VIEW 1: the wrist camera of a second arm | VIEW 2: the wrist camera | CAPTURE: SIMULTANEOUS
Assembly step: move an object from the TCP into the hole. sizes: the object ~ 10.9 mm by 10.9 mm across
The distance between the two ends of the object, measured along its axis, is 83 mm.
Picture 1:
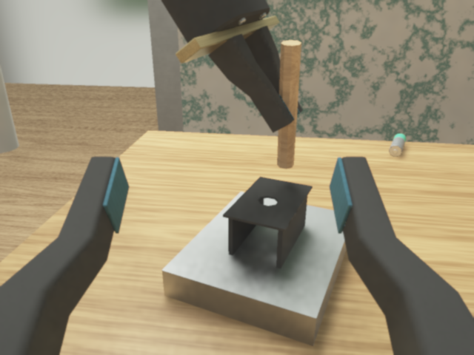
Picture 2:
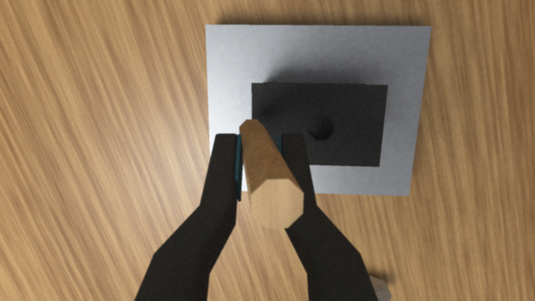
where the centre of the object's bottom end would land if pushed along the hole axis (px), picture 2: (254,125)
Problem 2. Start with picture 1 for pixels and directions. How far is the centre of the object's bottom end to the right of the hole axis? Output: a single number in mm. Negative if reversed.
10.4
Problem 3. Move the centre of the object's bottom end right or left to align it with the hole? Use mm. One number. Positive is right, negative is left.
-10.4
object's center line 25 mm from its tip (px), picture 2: (255,143)
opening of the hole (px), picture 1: (268,200)
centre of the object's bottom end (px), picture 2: (251,131)
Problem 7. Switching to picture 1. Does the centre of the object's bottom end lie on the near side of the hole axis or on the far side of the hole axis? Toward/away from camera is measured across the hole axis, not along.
far side
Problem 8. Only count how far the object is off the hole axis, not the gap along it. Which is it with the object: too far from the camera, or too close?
Too far from the camera, 30.3 mm.
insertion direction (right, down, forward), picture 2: [0.06, -0.28, 0.96]
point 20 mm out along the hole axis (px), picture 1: (269,172)
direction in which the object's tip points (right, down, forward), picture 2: [-0.11, -0.24, 0.97]
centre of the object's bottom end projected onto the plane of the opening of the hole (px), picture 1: (284,181)
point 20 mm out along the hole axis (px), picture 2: (326,138)
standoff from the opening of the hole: 13.1 mm
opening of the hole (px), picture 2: (321,128)
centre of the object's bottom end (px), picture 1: (285,164)
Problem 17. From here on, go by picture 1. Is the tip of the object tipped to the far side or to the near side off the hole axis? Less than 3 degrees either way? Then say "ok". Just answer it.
far side
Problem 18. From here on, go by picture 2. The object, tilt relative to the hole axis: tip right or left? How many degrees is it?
9 degrees left
